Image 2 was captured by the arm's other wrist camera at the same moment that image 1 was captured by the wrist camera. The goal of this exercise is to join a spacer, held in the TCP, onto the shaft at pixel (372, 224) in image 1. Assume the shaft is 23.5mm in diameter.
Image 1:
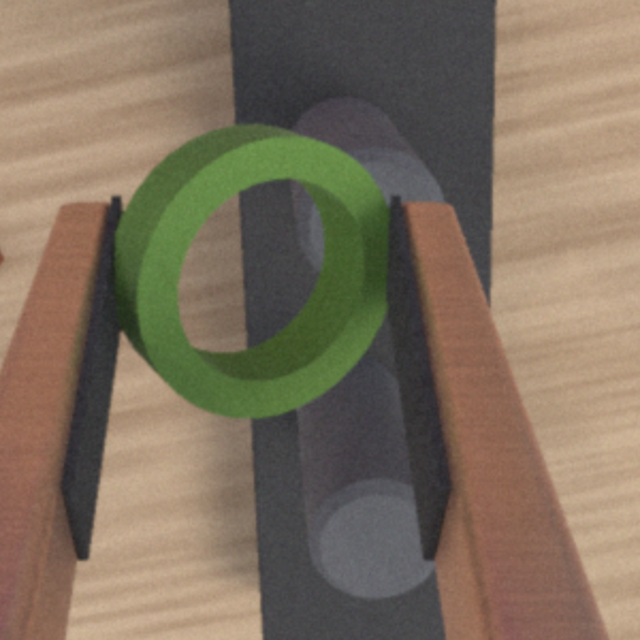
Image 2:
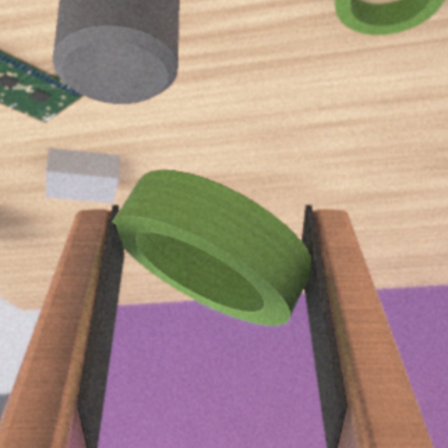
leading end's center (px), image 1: (239, 259)
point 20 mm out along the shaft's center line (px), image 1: (390, 265)
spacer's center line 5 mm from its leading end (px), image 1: (258, 271)
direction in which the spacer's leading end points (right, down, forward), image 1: [-0.46, -0.24, 0.86]
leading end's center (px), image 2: (223, 228)
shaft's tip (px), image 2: (115, 75)
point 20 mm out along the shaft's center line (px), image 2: (108, 169)
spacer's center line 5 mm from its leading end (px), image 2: (210, 252)
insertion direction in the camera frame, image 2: [0.00, -0.91, 0.41]
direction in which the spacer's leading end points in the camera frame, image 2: [0.46, -0.81, 0.36]
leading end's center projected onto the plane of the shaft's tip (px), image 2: (222, 87)
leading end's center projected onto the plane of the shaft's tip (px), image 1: (242, 199)
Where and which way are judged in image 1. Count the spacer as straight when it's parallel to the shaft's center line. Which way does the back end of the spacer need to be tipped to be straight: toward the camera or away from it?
The back end needs to be tipped toward the camera.
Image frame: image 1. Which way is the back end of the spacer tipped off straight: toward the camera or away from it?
The back end is tipped away from the camera.
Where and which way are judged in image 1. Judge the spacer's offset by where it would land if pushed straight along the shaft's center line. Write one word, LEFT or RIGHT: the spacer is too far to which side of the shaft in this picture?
LEFT
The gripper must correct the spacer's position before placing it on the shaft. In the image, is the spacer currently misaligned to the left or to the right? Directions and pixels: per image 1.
To the left
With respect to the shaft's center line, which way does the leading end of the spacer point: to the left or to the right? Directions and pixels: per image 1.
left
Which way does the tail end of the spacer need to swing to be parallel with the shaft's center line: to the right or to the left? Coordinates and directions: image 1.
left
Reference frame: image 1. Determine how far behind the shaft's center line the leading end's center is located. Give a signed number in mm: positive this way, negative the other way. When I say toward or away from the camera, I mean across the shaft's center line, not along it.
-8
